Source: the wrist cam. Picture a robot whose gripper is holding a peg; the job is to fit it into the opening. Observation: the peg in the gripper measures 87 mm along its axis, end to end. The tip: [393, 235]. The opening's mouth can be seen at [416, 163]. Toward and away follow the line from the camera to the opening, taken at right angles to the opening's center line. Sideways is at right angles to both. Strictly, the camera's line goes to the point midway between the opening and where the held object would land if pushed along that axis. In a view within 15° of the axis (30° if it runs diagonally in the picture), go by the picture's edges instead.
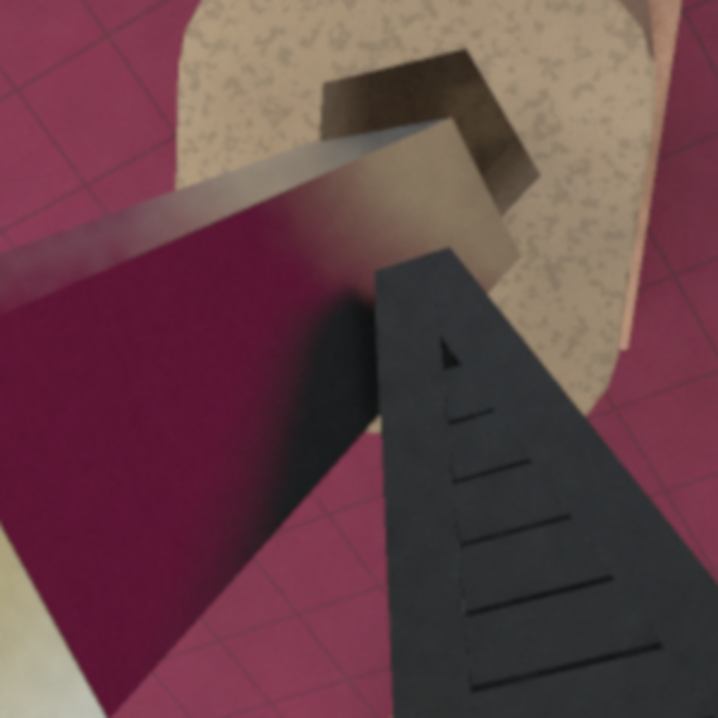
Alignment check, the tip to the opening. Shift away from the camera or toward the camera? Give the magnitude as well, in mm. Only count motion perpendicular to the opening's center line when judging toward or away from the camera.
3 mm toward
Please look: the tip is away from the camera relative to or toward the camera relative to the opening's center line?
away
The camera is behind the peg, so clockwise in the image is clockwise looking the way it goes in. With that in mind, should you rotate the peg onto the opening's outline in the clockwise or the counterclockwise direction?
Rotate it in the counterclockwise direction.
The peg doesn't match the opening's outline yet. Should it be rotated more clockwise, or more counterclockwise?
It should be rotated more counterclockwise.
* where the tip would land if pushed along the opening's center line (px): [413, 194]
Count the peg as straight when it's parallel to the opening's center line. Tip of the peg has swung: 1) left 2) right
2
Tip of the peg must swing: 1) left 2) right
1
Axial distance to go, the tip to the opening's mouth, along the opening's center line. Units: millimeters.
Hard to tell from nearly end-on: probably 2 to 18 mm. A side view would settle it.
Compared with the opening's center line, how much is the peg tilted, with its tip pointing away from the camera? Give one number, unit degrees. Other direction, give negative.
4
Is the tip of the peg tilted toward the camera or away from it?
away
